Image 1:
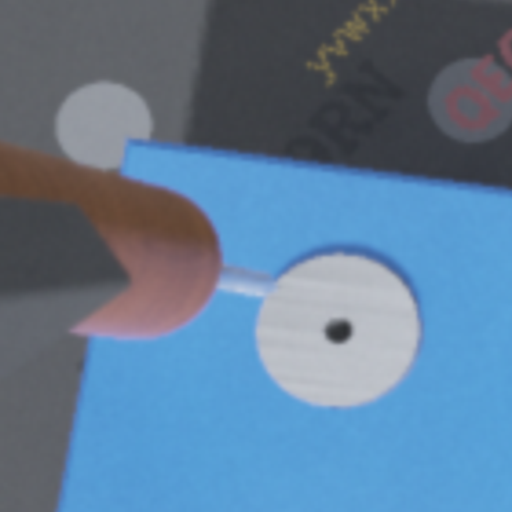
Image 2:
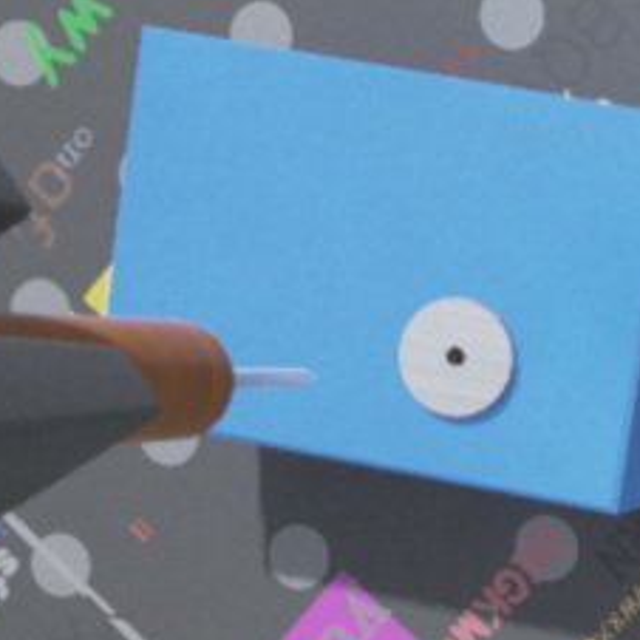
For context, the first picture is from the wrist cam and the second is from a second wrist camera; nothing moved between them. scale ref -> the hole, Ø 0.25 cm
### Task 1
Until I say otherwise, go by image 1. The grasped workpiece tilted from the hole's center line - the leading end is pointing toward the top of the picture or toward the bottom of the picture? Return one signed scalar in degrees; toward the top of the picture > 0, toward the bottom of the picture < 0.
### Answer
2

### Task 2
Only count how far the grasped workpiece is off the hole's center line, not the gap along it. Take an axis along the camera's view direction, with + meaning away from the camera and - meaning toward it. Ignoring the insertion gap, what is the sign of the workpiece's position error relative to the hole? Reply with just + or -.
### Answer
-

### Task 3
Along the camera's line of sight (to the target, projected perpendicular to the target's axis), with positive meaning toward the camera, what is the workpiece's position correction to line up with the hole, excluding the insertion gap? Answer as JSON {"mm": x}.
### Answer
{"mm": -2}

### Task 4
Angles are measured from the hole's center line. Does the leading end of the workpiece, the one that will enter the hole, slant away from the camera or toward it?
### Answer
toward

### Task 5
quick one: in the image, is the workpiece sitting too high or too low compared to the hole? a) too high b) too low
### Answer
a

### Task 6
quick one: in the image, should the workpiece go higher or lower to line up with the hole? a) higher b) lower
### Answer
b
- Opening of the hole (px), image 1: (338, 330)
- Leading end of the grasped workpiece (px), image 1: (277, 286)
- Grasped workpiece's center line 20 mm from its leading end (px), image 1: (156, 264)
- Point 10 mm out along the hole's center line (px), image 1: (300, 322)
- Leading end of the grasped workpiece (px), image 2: (316, 376)
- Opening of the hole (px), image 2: (455, 357)
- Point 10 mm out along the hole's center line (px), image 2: (410, 358)
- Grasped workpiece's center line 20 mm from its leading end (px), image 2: (192, 379)
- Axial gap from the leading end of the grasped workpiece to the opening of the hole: 24 mm
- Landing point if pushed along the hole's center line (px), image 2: (434, 371)
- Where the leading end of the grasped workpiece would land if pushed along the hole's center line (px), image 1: (368, 310)

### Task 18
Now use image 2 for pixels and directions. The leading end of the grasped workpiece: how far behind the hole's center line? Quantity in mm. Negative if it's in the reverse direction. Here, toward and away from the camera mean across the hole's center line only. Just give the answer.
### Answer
3

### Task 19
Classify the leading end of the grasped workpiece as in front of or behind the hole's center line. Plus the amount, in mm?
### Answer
Behind, 3 mm
